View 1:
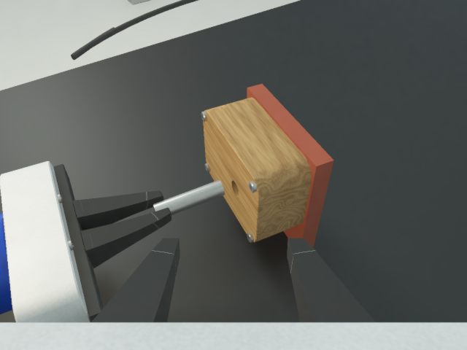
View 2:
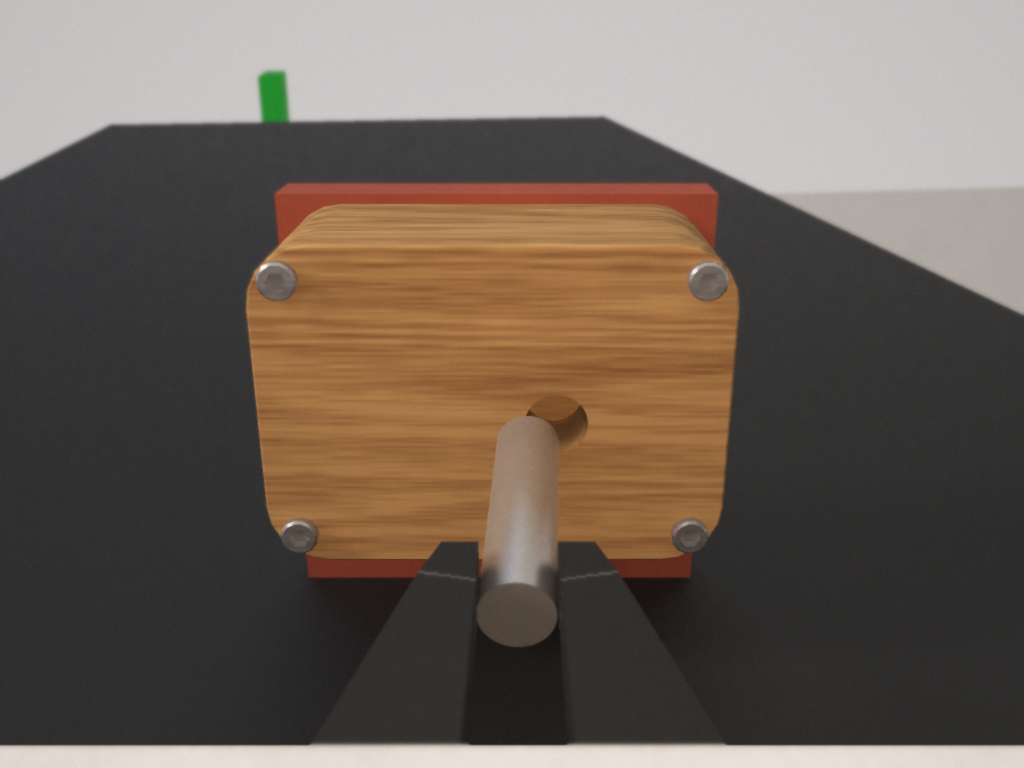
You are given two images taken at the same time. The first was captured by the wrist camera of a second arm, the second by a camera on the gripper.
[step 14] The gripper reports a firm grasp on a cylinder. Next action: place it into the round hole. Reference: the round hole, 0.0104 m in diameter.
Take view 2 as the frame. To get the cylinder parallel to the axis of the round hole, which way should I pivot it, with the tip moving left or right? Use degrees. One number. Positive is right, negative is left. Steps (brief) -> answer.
Tip at x=527, y=443
30 mm back along its center line: x=520, y=557
If it were straight, that would be at x=530, y=539
The difference has a component of 10.8 px left
At about 7.68 px/mm, that's 10.8 / 7.68 = 1.4 mm
Its back end leans asin(1.4 / 30) = 3° that way, so its tip points right
Answer: -3

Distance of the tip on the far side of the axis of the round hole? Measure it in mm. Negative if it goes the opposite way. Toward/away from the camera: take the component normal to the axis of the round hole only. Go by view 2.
0.0

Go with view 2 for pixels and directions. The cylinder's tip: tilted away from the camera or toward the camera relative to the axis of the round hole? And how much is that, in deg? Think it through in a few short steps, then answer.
Tip at x=527, y=443
30 mm back along its center line: x=520, y=557
If it were straight, that would be at x=530, y=539
The difference has a component of 18.0 px away from the camera
At about 6.71 px/mm, that's 18.0 / 6.71 = 2.7 mm
Its back end leans asin(2.7 / 30) = 5° that way, so its tip points toward the camera
Answer: 5° toward
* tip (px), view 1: x=221, y=187
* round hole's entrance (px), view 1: x=235, y=188
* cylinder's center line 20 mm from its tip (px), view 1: x=190, y=199
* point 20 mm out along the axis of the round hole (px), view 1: x=204, y=199
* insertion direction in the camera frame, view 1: [0.90, -0.31, 0.30]
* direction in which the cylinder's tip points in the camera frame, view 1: [0.92, -0.34, 0.20]
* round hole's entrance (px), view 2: x=556, y=424
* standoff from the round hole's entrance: 6.7 mm
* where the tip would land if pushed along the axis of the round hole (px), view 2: x=527, y=426
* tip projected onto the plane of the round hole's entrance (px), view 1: x=231, y=183

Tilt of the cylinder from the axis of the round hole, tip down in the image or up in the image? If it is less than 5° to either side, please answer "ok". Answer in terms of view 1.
ok

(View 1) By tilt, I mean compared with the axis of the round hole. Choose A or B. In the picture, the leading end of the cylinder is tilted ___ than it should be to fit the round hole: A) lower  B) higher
B

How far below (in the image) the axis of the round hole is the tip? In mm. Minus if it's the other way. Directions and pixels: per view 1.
-3.4

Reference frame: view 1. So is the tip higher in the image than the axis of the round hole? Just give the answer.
yes
